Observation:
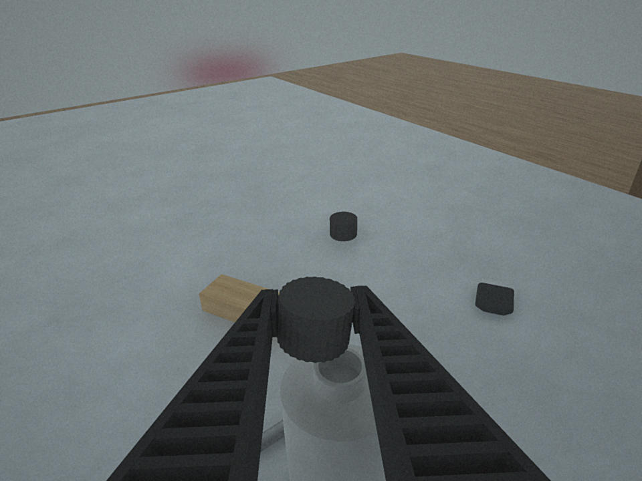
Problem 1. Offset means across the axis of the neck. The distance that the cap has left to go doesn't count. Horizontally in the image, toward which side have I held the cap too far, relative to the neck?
The left.
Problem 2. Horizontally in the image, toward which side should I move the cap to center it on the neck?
The right.
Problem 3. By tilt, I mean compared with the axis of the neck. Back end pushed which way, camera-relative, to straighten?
Toward the camera.
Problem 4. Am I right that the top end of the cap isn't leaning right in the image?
No
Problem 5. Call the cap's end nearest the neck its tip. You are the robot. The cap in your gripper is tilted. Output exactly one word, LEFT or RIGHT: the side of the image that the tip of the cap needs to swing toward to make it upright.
RIGHT
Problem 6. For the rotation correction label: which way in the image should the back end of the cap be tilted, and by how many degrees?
Left, 6°
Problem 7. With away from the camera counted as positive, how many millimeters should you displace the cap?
4.4 mm
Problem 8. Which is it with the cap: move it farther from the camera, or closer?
Move it farther from the camera, 4.4 mm.
